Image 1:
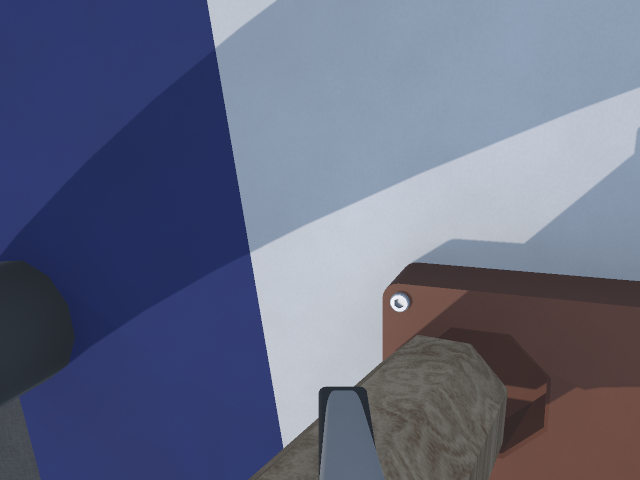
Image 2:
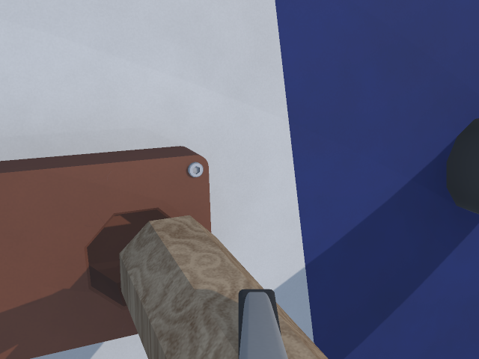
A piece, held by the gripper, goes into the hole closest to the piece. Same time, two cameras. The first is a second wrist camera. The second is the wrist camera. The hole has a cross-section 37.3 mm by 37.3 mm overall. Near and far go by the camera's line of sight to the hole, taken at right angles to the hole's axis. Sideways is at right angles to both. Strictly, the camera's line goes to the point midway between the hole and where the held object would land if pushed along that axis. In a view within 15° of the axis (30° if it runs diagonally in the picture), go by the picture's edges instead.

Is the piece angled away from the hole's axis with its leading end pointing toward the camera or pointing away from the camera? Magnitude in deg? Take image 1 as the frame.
Away, 5°
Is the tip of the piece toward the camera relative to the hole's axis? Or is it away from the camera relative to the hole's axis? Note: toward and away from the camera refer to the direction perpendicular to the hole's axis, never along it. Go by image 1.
Away
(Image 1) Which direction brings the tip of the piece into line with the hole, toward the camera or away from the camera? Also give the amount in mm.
Toward, 2.5 mm
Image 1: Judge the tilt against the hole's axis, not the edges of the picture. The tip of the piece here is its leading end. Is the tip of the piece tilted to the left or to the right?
The tip is tilted to the right.
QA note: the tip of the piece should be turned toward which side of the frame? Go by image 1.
Left
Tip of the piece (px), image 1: (438, 401)
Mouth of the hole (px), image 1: (477, 393)
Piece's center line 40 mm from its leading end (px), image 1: (394, 464)
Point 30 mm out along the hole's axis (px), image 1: (460, 449)
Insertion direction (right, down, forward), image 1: [0.37, -0.23, 0.90]
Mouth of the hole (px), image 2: (140, 259)
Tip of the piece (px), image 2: (170, 263)
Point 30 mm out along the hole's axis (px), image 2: (156, 294)
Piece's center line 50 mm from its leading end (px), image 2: (223, 347)
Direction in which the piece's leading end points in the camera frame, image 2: [-0.43, -0.31, 0.85]
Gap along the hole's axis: 8.1 mm
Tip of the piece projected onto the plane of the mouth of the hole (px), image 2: (165, 255)
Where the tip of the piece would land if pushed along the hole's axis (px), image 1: (444, 388)
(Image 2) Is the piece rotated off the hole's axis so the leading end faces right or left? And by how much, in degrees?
Left, 1°
